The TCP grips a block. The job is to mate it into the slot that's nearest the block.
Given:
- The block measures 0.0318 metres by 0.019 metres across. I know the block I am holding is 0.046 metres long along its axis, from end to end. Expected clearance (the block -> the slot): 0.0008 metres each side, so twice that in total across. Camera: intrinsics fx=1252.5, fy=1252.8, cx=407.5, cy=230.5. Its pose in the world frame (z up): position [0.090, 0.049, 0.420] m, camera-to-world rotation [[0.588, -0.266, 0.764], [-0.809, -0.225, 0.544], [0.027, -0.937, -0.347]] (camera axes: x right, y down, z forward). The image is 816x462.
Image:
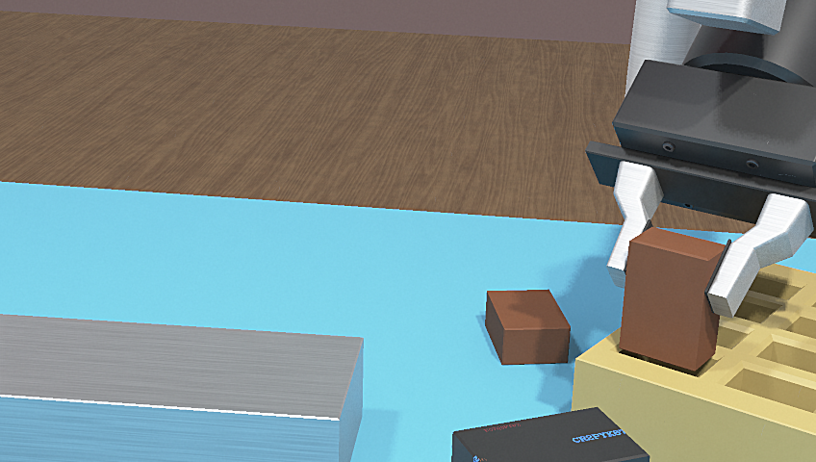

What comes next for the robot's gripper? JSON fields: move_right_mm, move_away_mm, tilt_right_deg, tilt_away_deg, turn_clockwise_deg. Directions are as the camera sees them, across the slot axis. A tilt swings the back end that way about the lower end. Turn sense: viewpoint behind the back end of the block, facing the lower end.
{"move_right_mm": 0.2, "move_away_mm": 0.0, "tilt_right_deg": 0, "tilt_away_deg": 0, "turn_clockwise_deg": 0}

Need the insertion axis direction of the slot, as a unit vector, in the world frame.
[0.00, 0.00, -1.00]

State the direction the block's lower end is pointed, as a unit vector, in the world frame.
[0.00, 0.00, -1.00]

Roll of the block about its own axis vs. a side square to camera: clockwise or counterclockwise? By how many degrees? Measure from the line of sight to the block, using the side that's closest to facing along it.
clockwise, 22.4°
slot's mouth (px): [667, 352]
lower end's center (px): [666, 352]
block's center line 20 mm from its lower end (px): [671, 305]
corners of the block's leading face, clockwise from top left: [621, 349], [641, 334], [712, 355], [693, 371]
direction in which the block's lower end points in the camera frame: [-0.03, 0.94, 0.35]

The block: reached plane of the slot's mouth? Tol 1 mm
yes
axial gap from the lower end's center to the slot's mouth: 0.2 mm
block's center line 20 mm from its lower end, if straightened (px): [671, 305]
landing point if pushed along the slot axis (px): [666, 352]
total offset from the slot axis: 0.2 mm
